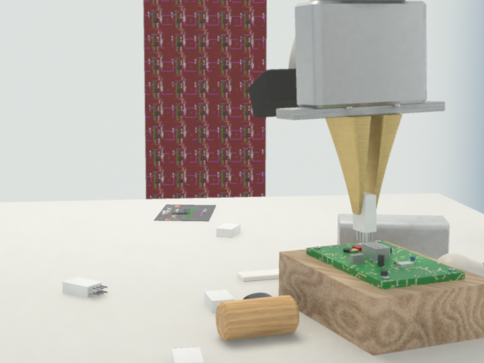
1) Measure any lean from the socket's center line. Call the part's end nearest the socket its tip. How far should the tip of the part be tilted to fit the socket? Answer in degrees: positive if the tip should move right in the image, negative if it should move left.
-2°

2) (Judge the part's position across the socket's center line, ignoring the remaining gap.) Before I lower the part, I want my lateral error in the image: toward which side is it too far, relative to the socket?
The left.
